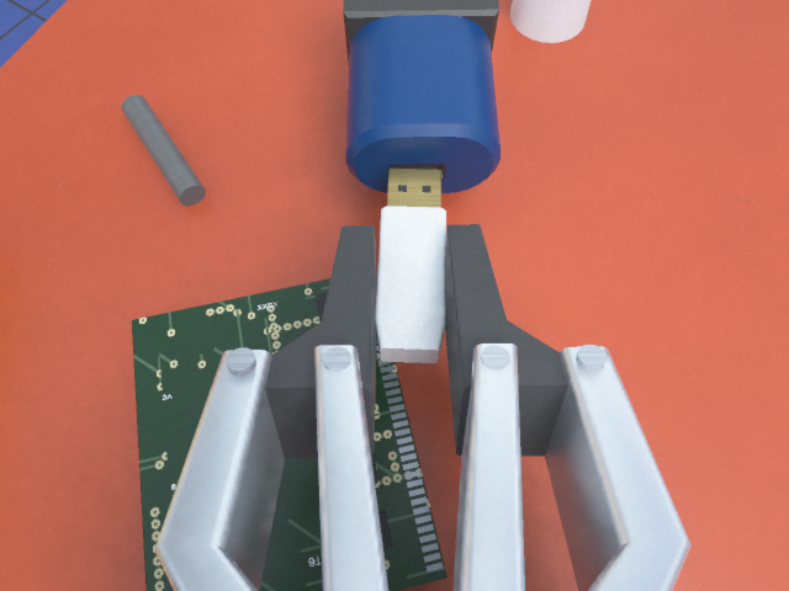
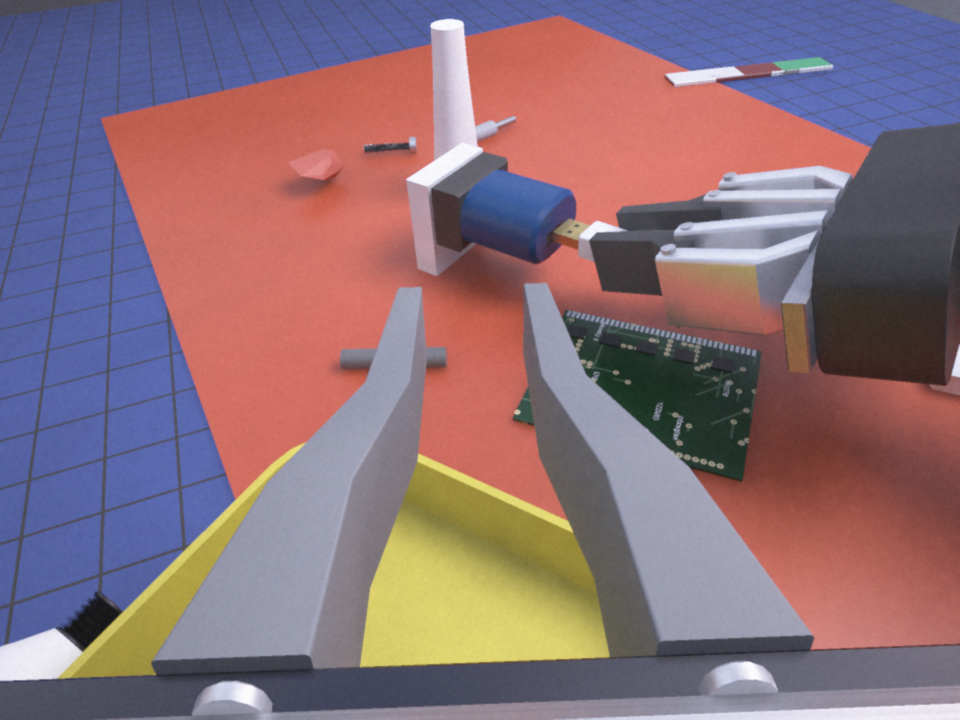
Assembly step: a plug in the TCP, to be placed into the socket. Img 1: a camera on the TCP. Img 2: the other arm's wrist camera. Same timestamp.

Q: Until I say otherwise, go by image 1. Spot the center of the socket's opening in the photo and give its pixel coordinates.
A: [416, 172]
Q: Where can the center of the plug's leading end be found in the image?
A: [414, 174]
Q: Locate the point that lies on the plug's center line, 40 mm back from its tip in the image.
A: [409, 335]
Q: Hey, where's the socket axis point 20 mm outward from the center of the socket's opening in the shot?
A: [418, 245]
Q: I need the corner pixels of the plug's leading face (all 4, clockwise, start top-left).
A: [388, 167], [441, 168], [440, 180], [389, 179]
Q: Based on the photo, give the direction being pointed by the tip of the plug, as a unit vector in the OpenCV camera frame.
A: [0.04, -0.90, 0.43]
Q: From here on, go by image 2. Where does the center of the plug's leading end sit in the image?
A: [560, 229]
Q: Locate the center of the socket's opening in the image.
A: [554, 233]
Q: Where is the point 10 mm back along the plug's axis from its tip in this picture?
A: [582, 237]
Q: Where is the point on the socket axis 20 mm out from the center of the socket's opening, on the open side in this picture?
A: [599, 248]
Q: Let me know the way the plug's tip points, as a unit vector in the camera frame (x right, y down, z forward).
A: [-0.79, -0.38, 0.47]
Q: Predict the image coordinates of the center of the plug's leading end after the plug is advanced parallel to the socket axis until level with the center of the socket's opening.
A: [554, 227]
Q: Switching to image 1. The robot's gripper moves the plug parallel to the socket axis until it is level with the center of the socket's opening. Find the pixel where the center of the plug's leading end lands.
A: [414, 164]
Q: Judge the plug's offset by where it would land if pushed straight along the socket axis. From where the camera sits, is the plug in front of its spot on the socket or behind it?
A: in front
